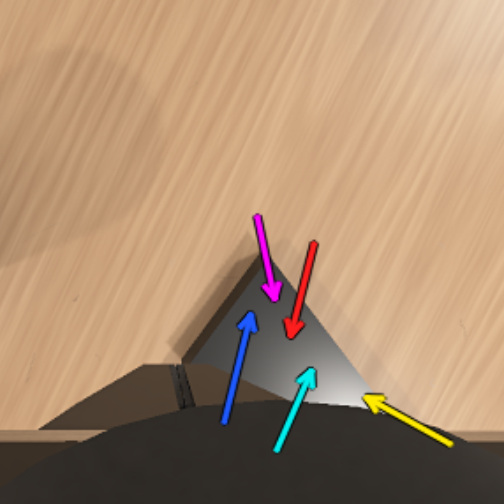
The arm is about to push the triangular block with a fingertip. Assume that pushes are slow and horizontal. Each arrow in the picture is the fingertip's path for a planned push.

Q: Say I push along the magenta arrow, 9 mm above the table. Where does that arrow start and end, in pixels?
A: From (257, 216) to (274, 298)

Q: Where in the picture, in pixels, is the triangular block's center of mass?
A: (286, 354)

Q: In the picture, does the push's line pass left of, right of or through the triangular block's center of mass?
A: Through it

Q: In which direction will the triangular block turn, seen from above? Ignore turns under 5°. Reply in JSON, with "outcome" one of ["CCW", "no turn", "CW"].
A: {"outcome": "no turn"}
